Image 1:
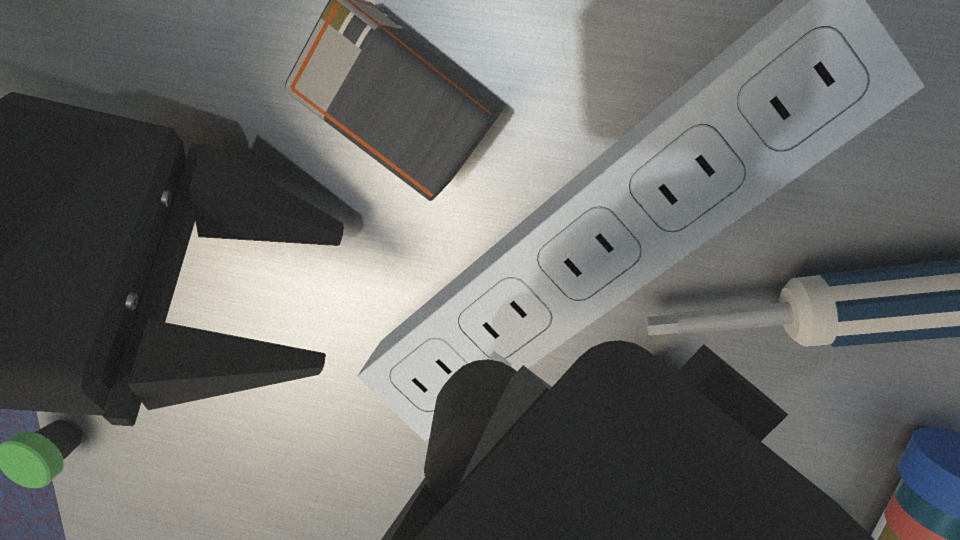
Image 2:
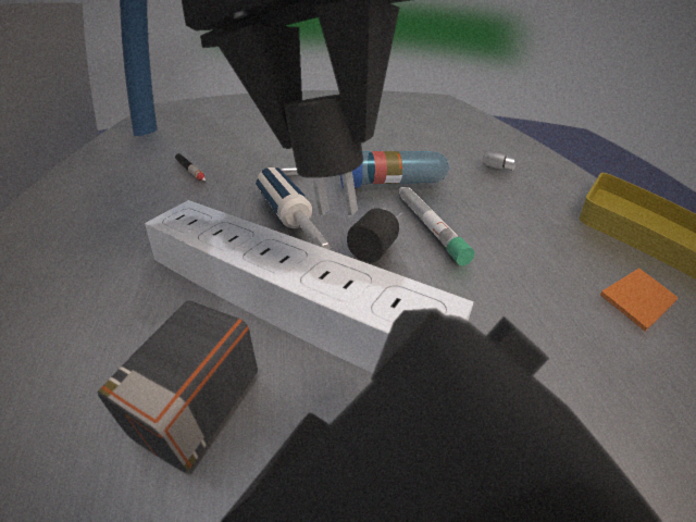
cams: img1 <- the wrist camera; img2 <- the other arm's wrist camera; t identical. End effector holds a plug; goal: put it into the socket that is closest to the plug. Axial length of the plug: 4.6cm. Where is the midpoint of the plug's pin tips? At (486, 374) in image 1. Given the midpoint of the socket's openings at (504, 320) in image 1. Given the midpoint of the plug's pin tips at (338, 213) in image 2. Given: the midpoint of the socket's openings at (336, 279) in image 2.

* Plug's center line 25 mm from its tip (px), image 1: (488, 419)
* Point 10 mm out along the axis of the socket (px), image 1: (501, 333)
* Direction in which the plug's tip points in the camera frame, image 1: [0.00, -0.23, 0.97]
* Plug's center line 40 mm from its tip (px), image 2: (321, 114)
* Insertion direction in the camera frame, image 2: [-0.04, 0.82, 0.58]
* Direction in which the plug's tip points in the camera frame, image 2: [0.14, 0.86, 0.48]
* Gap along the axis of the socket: 34.1 mm
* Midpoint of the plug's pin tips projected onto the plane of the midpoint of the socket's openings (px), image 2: (337, 281)
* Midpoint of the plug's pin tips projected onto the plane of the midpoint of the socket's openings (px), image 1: (500, 320)

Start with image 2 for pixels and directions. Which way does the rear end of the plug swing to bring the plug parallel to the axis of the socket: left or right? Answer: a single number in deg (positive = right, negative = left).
10.1

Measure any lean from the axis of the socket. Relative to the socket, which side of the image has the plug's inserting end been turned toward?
Right

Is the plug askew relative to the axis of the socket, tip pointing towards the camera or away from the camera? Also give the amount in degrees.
Towards, 6.2°

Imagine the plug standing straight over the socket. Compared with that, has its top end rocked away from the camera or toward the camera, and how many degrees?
Away from the camera, 6.2 degrees.

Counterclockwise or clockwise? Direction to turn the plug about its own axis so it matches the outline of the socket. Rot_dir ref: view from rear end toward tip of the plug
Clockwise

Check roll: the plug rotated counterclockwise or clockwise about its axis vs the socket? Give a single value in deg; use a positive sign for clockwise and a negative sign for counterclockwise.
-8.5

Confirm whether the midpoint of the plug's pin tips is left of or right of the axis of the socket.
Right

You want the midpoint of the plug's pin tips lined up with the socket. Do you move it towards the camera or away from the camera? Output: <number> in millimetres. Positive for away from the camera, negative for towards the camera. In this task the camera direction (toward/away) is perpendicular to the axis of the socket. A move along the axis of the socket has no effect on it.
1.3
